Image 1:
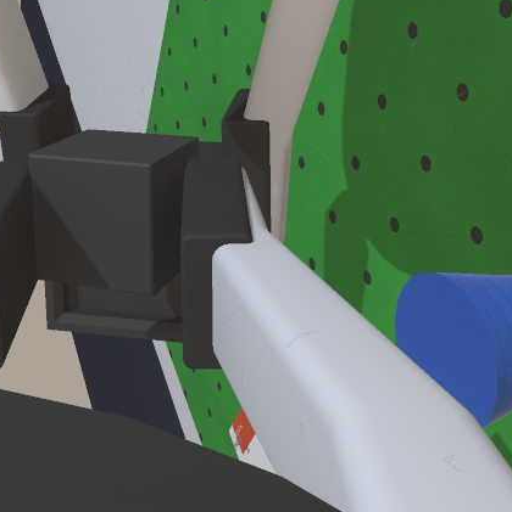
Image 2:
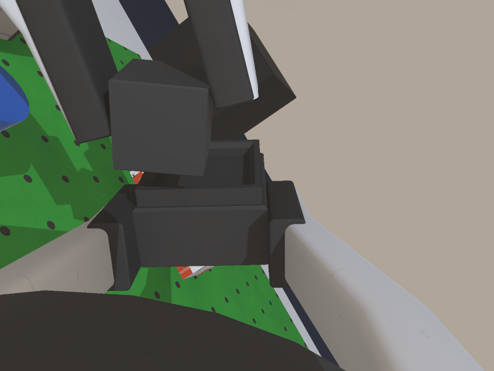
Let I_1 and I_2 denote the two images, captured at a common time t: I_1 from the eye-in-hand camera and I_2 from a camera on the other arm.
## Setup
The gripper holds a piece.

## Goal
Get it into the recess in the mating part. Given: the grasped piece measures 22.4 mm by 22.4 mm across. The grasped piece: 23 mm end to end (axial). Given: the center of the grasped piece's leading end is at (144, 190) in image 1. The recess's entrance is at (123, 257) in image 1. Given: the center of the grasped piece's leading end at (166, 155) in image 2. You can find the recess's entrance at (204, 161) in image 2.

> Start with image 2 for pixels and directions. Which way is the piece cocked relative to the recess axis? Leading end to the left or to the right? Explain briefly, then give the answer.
Leading end at (166, 155)
20 mm back along its center line: (166, 82)
If it were straight, that would be at (156, 82)
The difference has a component of 9.8 px to the right
At about 4.04 px/mm, that's 9.8 / 4.04 = 2.4 mm
Its back end leans asin(2.4 / 20) = 7° that way, so its leading end points to the left
Answer: Left
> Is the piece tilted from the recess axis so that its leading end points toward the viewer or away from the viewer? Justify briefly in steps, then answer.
If it were straight, the piece would be seen about 67° from end-on
It's seen about 65° from end-on
Its back end leans 67 - 65 = 2° toward the viewer, so its leading end points away from the viewer
Answer: Away
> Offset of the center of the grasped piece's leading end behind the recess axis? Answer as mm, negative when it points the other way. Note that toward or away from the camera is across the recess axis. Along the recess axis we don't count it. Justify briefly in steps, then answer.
Image 2: leading end at (166, 155), recess at (204, 161)
Image 1: leading end at (144, 190), recess at (123, 257)
Let g be the gap along the axis, d the offset away from image 2's camera, and s the offset to the right in image 2
s ≈ -10.9 mm
In image 2 it looks 2.6 mm out along the axis: 0.91 g + 0.41 d + 0.02 s = 2.6
In image 1 it looks -5.5 mm across the axis (right is positive): 0.76 d - 0.65 s = -5.5
Solving: g = 10.6 mm, d = -16.6 mm
Answer: -16.6
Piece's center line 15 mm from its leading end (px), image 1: (109, 212)
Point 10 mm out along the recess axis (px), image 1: (108, 275)
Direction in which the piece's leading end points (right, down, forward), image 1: [0.36, -0.22, 0.91]
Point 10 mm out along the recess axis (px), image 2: (201, 132)
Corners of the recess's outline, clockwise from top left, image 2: (166, 145), (249, 143), (249, 181), (149, 184)
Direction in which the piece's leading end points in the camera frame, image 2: [-0.10, 0.88, 0.47]
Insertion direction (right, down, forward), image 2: [0.03, 0.88, 0.47]
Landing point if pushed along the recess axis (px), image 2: (170, 189)
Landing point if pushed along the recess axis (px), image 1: (158, 175)
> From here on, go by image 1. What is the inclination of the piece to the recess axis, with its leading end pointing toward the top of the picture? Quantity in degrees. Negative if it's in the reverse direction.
0
